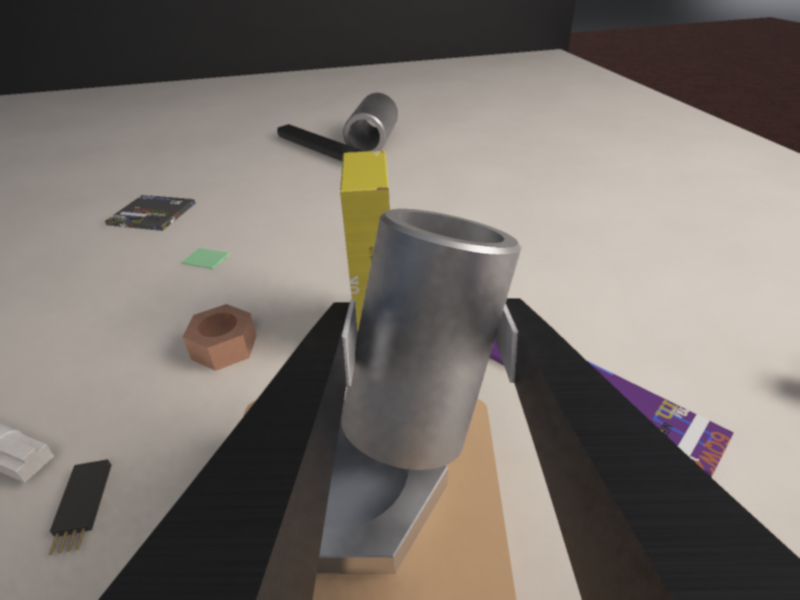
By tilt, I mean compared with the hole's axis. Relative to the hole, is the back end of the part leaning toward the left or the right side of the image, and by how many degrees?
Toward the right side, 15 degrees

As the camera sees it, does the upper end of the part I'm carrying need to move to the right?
No

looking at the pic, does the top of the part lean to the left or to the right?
right

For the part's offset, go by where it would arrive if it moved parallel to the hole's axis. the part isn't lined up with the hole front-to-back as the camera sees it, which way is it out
back, away from the camera

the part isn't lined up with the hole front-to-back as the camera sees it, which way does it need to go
forward, toward the camera

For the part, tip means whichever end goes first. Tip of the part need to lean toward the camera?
No

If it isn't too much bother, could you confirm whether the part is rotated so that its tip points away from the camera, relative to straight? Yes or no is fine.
No

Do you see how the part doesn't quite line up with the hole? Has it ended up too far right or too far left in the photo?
It's ended up too far right.
